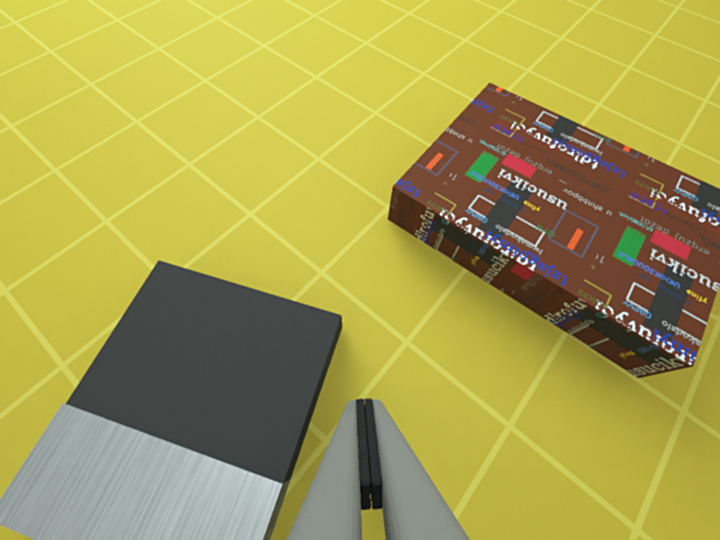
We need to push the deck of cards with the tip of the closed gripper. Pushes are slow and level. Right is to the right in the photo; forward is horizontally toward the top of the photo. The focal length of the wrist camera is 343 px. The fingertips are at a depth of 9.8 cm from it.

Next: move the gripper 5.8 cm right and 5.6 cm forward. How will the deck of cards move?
It slides along with almost no turn.

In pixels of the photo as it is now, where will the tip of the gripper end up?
(524, 241)
